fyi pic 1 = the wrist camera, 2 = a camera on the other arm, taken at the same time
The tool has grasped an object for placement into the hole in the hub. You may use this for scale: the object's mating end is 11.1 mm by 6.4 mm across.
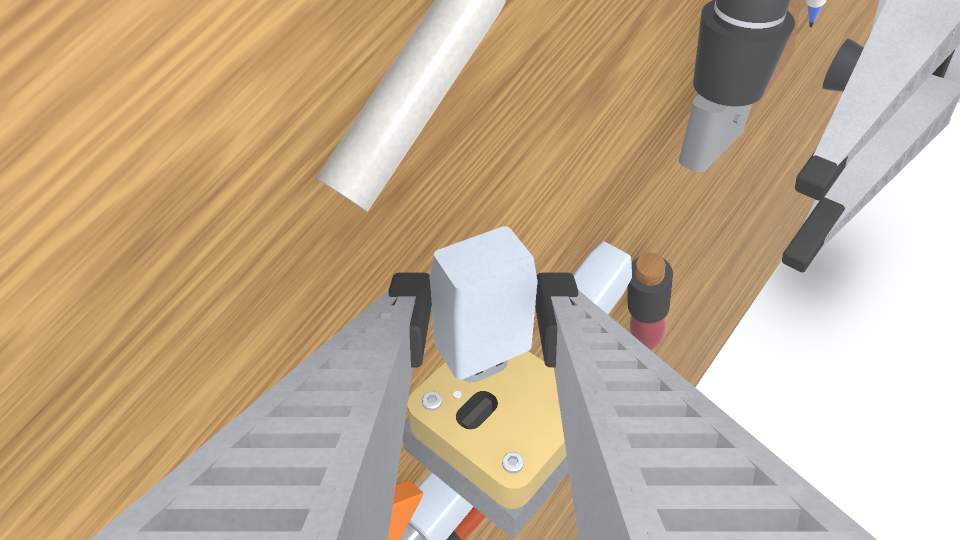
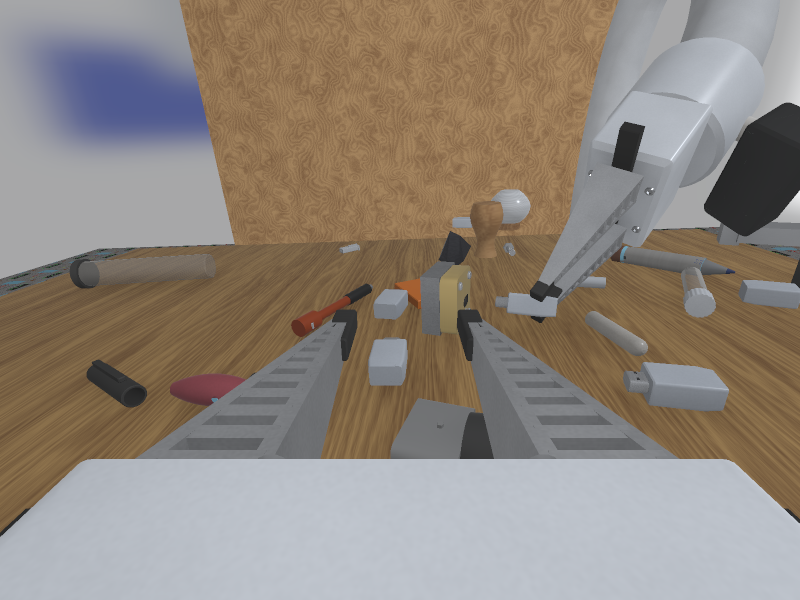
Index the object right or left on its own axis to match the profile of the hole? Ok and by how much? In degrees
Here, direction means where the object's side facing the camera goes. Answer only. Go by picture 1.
right, 22°
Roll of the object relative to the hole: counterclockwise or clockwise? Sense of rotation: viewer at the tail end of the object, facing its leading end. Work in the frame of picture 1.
clockwise
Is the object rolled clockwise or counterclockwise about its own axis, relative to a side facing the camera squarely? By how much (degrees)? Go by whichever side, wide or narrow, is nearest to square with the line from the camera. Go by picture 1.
counterclockwise, 28°
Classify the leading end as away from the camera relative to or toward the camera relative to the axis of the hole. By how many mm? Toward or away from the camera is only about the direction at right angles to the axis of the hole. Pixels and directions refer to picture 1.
toward, 0.9 mm
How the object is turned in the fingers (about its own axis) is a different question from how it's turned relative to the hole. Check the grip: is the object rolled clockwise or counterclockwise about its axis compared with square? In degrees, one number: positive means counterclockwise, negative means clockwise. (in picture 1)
+28
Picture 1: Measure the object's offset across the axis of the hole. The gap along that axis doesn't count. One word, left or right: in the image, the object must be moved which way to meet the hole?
left
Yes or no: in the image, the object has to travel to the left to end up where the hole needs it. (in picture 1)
Yes
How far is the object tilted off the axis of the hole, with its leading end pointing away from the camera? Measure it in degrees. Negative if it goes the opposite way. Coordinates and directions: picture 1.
0
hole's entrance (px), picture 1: (476,409)
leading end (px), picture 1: (482,366)
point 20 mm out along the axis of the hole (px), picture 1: (476,359)
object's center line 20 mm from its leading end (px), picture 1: (483,305)
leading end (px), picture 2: (496,301)
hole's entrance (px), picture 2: (465,300)
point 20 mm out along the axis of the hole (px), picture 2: (498,304)
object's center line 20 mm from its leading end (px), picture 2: (531,305)
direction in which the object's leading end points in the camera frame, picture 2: [-0.92, -0.11, 0.38]
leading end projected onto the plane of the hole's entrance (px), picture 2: (465,298)
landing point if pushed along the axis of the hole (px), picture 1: (482,413)
